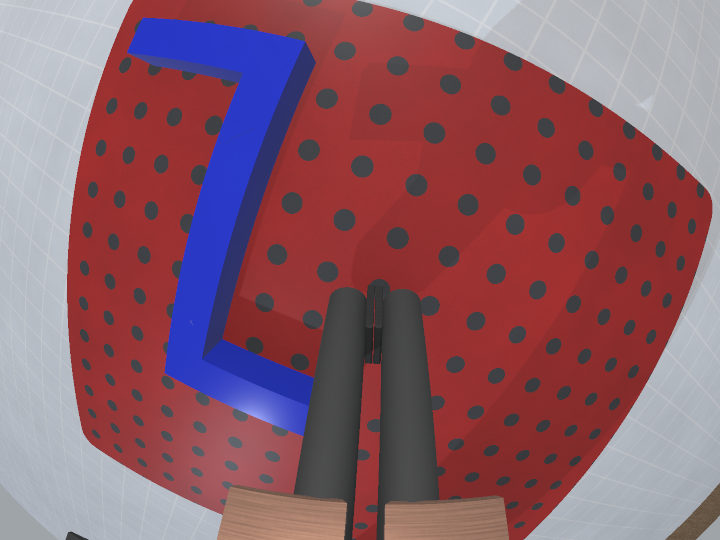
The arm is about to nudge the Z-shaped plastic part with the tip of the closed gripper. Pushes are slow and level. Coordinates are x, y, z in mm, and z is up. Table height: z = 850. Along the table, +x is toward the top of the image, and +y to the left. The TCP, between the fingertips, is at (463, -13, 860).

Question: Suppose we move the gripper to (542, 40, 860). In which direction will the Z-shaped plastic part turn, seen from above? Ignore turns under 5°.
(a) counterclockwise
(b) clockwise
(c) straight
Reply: a

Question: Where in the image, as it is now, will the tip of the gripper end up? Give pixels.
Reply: (218, 73)
